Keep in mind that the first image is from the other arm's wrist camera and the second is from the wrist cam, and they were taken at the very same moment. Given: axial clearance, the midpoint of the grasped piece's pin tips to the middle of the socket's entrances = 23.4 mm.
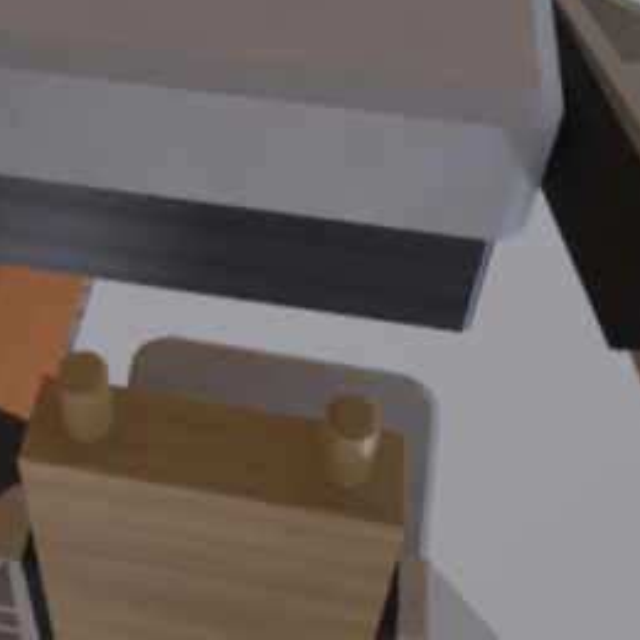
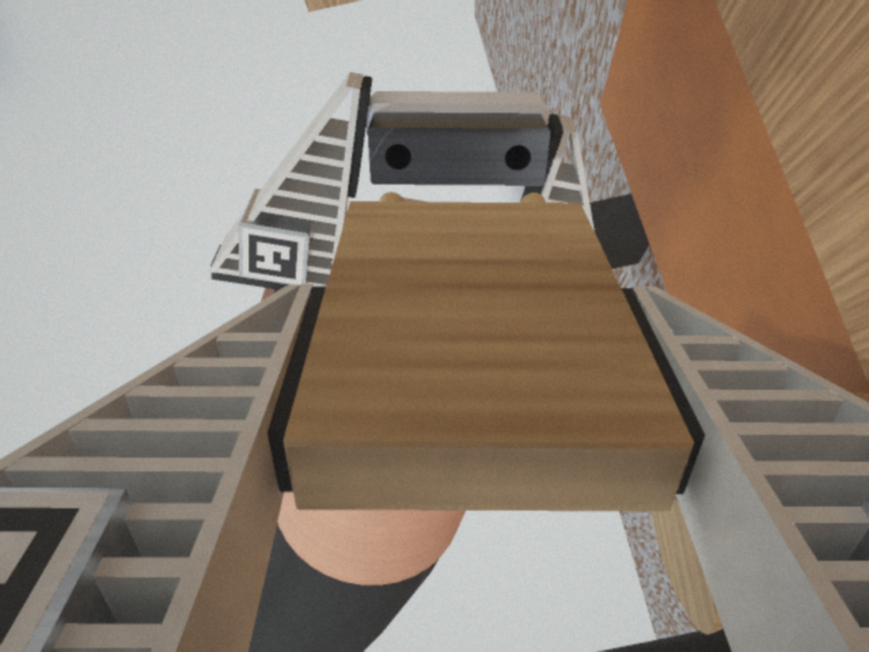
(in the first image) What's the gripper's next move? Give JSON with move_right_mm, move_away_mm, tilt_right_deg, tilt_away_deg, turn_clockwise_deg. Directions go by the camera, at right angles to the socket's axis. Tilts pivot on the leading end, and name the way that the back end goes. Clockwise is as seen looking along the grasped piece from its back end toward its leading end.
{"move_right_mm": 0.0, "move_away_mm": 0.0, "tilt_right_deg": 0, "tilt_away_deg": 0, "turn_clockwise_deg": 0}
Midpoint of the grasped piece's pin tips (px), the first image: (215, 390)
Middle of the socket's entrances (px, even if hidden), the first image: (220, 229)
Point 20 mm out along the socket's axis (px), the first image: (216, 370)
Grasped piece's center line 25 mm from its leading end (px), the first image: (211, 515)
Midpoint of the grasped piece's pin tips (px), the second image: (462, 203)
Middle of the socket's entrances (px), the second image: (458, 157)
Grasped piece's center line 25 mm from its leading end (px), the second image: (468, 274)
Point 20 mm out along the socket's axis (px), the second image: (461, 195)
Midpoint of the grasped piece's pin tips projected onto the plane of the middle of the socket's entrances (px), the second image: (458, 157)
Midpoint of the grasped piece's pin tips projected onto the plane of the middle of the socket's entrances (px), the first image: (220, 229)

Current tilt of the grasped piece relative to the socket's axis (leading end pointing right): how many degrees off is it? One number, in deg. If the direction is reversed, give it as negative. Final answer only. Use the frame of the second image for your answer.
0.0
